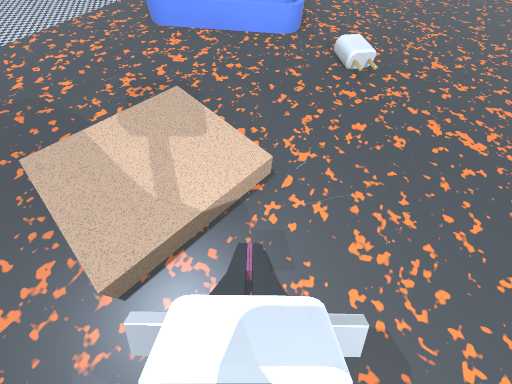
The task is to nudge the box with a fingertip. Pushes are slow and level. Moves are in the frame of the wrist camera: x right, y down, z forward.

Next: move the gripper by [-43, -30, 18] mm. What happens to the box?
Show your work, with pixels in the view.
The push goes from [249, 247] to [191, 200].
In the view, it goes mostly left.
The center of mass is at [154, 166].
The push's line passes through the center of mass.
Pushing left, through the center of mass, slides it with almost no turn.
Answer: It slides along with almost no turn.
